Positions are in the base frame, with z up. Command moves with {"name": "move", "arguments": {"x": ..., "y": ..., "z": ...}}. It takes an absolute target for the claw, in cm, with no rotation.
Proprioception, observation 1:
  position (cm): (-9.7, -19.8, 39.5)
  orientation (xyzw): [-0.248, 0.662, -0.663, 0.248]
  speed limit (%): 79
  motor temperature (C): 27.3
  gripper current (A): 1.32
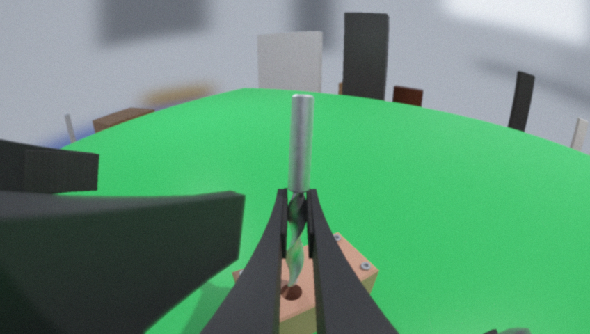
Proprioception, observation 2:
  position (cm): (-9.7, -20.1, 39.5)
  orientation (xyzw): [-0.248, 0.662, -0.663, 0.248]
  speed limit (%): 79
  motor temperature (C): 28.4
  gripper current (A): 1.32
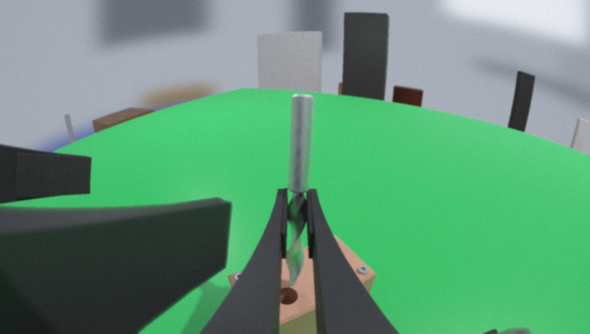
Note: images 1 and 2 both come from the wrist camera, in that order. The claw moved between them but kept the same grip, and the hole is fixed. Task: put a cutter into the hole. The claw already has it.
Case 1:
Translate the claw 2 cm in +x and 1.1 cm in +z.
{"name": "move", "arguments": {"x": -7.7, "y": -20.1, "z": 40.6}}
